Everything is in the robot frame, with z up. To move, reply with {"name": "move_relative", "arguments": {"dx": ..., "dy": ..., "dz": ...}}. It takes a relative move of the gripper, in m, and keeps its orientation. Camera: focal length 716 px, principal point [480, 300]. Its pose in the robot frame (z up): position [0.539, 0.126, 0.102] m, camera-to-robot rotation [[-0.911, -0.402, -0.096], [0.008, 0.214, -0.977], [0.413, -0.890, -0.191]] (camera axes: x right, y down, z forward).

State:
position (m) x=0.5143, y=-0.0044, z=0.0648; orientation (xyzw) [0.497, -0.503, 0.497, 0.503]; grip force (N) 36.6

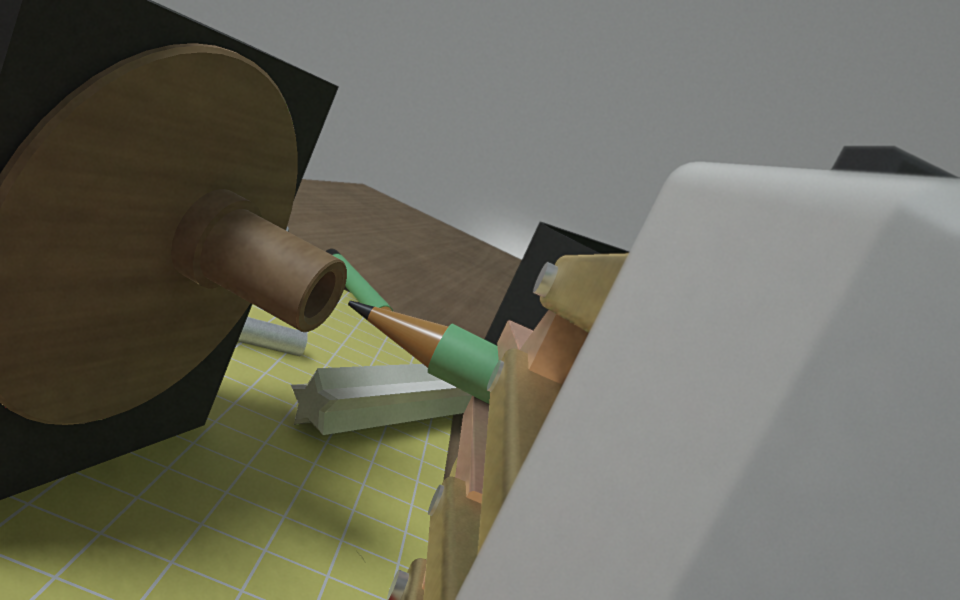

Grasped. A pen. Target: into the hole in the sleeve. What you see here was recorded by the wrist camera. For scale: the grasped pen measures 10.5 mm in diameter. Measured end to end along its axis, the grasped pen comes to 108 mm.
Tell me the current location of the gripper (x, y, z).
x=0.5143, y=-0.0044, z=0.0648

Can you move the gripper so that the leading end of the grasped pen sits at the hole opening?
{"name": "move_relative", "arguments": {"dx": 0.0061, "dy": -0.0114, "dz": -0.0042}}
